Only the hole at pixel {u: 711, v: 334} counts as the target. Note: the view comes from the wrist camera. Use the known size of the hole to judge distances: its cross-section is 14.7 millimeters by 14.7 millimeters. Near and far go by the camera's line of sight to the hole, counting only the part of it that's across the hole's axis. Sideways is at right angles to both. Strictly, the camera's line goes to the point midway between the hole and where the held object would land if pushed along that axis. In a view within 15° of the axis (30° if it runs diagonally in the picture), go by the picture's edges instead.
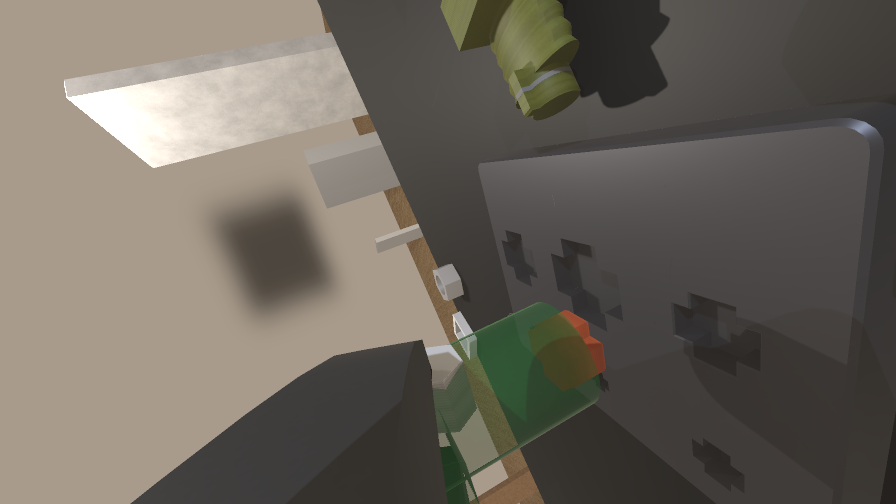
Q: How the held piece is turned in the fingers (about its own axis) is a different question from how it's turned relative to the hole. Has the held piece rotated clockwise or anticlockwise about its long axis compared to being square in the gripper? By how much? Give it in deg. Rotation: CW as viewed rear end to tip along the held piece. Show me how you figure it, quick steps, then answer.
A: Across its tip, its midline runs from (577, 315) to (584, 364)
Square in the fingers, that would run from (581, 318) to (581, 361)
So it's rolled about 10° anticlockwise
So: 10° anticlockwise
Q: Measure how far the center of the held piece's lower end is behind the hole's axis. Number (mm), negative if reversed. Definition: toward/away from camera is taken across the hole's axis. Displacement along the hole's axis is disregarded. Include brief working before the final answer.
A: Tip at (581, 340), hole at (711, 334)
Gap along the axis ≈ 17.0 mm
Pushed straight in, it lands at (640, 309)
Its miss has a component of 38.0 px away from the viewer
Scale that way ≈ 3.44 px/mm
Offset = 38.0 / 3.44 = 11.0 mm
So: 11.0
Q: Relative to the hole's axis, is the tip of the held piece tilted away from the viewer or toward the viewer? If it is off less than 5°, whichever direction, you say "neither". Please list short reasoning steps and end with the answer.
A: Tip at (581, 340)
30 mm back along its center line: (456, 407)
If it were straight, that would be at (456, 407)
The difference has a component of 0.0 px toward the viewer
At about 0.76 px/mm, that's 0.0 / 0.76 = 0.0 mm
Its rear end leans asin(0.0 / 30) = 0° that way
So: neither
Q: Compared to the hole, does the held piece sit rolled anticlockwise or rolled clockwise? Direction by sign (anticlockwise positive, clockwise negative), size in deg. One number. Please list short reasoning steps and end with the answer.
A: Across its tip, its midline runs from (577, 315) to (584, 364)
Matched to the hole, that would run from (576, 315) to (585, 364)
So it's rolled about 2° clockwise
So: -2
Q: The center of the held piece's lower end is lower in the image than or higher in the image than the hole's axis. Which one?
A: Higher
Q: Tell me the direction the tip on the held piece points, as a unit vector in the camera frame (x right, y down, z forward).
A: [0.90, -0.35, 0.26]
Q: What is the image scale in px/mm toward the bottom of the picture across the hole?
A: 6.4
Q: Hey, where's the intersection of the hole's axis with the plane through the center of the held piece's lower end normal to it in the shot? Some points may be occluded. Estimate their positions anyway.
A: (643, 376)
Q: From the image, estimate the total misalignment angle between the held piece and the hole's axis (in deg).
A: 0
